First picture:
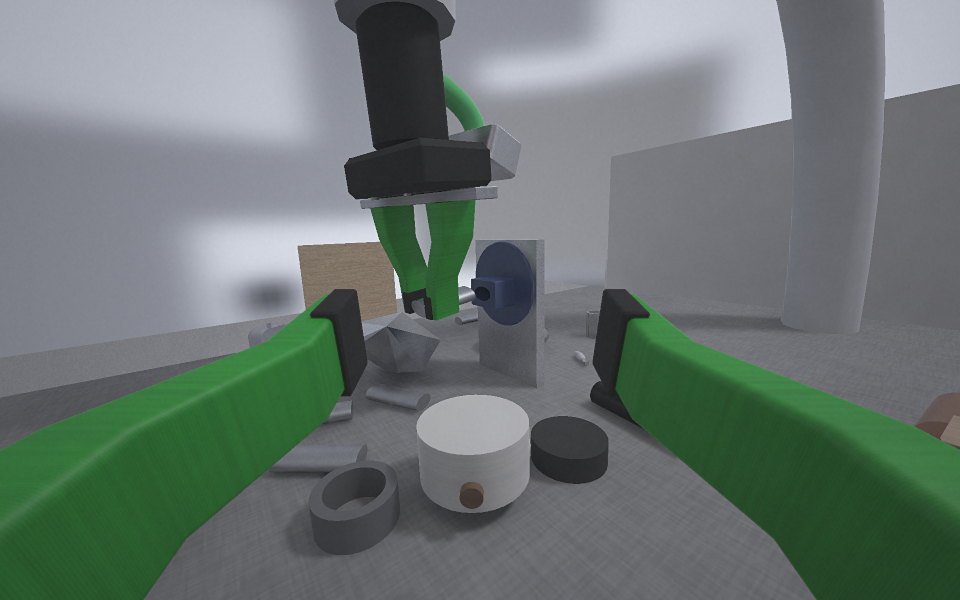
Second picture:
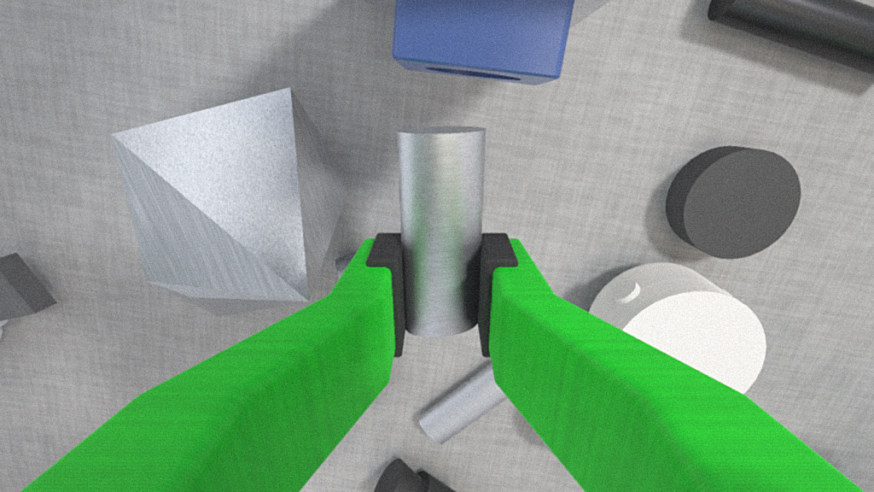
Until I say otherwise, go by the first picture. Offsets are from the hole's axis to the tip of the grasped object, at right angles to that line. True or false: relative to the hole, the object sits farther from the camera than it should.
True
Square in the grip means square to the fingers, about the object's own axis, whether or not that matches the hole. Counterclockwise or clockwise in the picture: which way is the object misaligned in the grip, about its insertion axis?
clockwise
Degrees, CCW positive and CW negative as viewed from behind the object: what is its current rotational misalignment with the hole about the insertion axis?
-15°
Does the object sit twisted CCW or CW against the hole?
It sits twisted 15° CW.
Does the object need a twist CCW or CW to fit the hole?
It needs a 15° twist CCW.
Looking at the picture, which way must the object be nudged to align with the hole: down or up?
Down
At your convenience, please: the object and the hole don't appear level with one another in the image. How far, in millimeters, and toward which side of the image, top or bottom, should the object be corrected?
Toward the bottom, 2.1 mm
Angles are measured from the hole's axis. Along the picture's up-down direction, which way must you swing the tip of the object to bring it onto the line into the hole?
Downward
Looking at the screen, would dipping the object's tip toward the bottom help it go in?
Yes
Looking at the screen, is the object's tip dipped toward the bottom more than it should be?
No
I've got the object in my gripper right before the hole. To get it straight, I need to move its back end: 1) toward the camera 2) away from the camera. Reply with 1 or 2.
2
